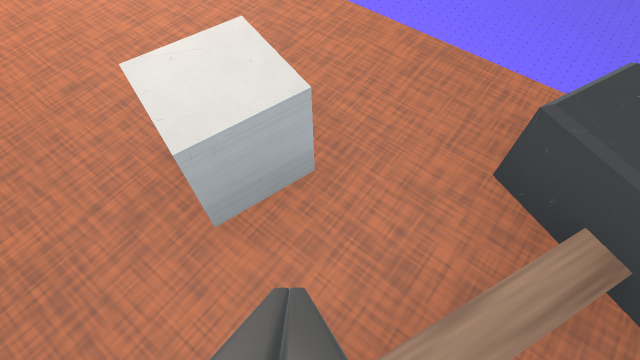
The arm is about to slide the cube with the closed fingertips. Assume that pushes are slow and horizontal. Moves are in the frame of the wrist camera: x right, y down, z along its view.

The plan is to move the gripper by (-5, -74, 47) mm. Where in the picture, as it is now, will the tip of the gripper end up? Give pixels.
(286, 85)

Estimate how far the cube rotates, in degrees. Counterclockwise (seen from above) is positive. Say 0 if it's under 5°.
20
